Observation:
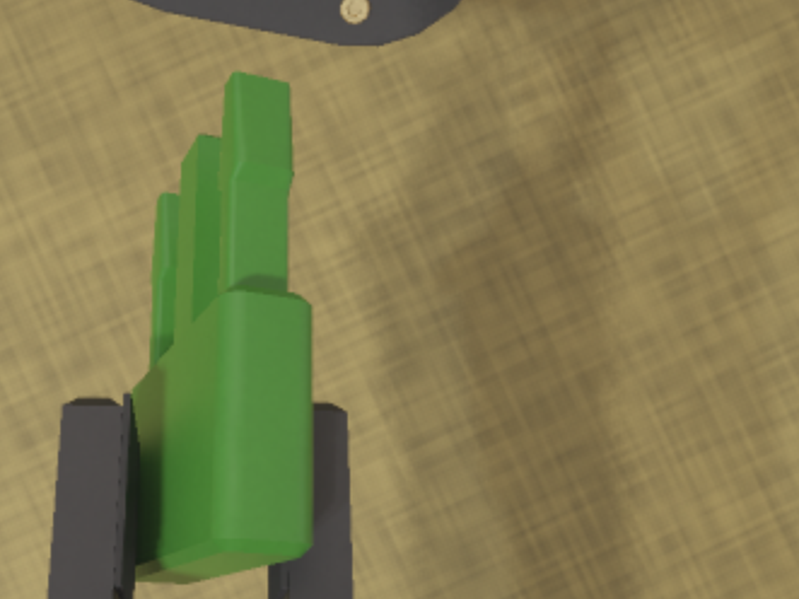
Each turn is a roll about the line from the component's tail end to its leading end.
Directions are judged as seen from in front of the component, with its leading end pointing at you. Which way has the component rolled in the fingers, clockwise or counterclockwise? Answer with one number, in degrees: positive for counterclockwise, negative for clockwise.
+17

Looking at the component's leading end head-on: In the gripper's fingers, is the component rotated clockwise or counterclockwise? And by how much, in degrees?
counterclockwise, 17°

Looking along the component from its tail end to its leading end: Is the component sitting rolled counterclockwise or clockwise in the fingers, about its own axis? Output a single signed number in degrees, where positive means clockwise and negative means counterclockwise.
+17

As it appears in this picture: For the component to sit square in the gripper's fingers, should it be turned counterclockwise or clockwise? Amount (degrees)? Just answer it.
counterclockwise, 17°
